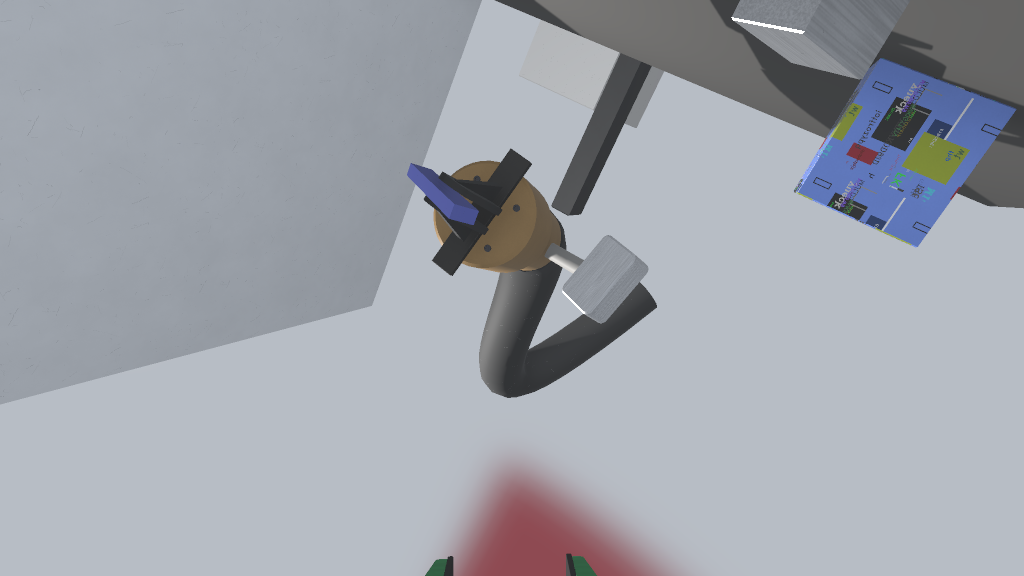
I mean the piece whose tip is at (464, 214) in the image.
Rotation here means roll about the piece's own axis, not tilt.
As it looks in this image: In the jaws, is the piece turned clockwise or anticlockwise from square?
Anticlockwise
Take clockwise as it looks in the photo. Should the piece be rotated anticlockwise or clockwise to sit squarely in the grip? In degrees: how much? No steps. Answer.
16.4 degrees clockwise
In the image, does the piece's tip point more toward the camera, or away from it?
Toward
